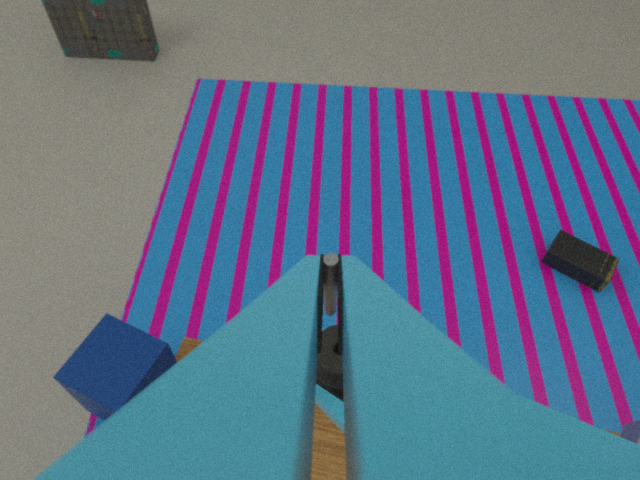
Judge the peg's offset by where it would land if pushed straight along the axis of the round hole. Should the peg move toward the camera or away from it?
toward
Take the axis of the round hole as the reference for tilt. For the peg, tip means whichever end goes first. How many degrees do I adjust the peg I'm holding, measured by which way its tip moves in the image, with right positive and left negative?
1.7°
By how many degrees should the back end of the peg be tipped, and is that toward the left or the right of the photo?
1.7°, toward the left.
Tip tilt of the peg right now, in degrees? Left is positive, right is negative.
+1.7°
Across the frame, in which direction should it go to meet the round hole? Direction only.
right
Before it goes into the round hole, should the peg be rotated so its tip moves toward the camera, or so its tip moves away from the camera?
It should be rotated so its tip moves away from the camera.
